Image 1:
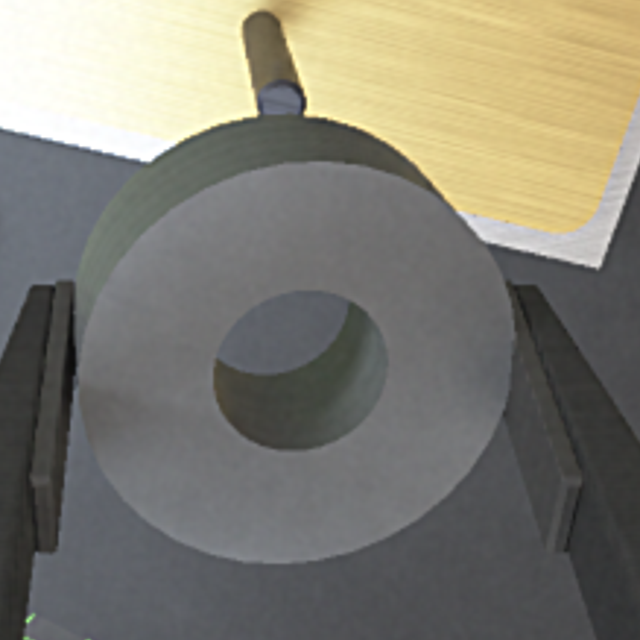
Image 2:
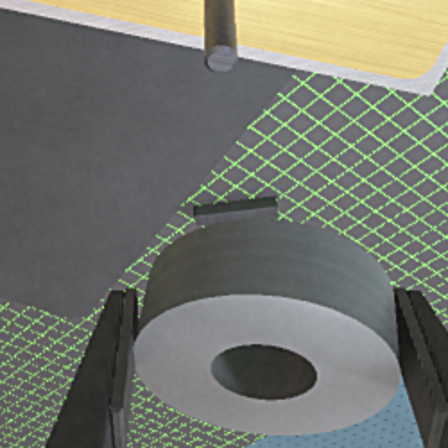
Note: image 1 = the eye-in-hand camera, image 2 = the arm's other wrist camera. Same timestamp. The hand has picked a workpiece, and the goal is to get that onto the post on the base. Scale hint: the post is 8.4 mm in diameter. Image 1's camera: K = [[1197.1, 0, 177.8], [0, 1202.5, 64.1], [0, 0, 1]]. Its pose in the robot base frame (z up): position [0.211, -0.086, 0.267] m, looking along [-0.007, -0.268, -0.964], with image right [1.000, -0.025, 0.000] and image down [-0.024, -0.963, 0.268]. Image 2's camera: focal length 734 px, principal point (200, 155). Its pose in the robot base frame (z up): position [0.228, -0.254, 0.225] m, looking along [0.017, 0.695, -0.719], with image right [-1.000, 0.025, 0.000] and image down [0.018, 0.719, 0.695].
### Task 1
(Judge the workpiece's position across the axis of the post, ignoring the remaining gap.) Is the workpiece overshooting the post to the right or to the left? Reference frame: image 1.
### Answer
left

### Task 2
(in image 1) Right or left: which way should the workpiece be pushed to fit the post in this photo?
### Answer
It should be pushed to the right.

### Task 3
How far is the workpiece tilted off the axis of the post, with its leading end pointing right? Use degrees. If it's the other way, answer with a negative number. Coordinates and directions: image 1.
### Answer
-6.6

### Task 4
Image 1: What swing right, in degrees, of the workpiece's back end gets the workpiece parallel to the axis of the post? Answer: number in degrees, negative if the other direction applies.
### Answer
-6.6
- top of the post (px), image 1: (281, 105)
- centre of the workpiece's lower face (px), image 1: (271, 302)
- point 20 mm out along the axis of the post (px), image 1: (293, 146)
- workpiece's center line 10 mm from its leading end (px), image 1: (291, 348)
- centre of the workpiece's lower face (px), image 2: (268, 298)
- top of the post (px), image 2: (221, 61)
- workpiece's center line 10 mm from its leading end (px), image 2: (265, 348)
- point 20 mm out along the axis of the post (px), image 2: (222, 115)
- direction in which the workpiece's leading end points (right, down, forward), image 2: [0.12, -0.69, 0.71]
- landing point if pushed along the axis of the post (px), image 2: (249, 60)
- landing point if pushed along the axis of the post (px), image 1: (239, 107)

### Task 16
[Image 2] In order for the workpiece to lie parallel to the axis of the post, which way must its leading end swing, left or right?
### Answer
left

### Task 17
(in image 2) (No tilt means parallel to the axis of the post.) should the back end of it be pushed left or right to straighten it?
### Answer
right
